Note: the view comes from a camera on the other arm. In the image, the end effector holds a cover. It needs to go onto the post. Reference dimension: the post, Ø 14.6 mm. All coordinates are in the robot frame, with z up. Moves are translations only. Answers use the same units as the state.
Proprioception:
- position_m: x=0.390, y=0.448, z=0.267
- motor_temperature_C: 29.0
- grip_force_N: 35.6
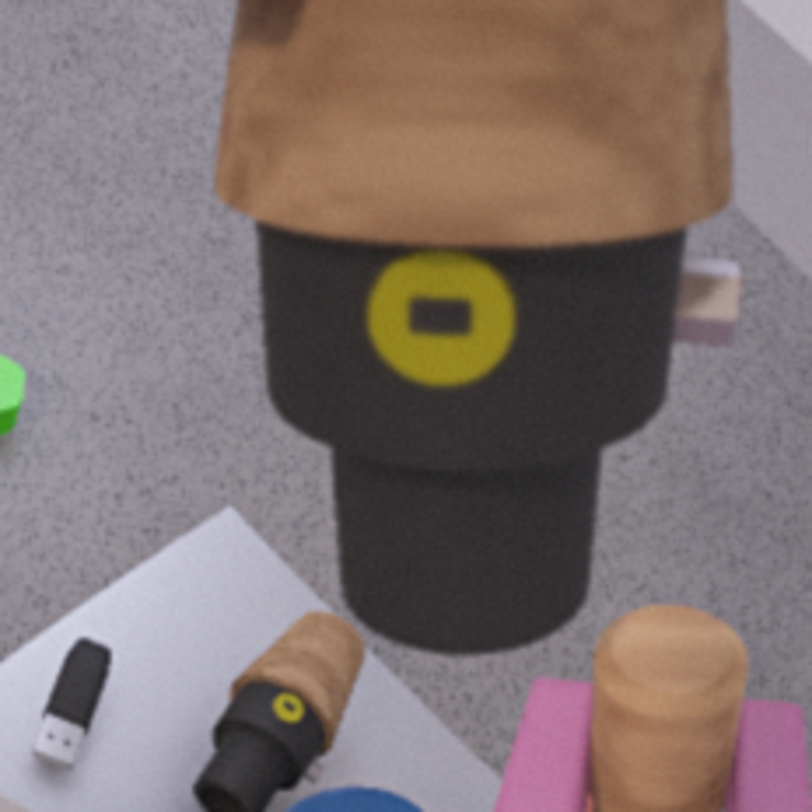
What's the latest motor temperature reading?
29.0 C
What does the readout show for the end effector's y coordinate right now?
0.448 m
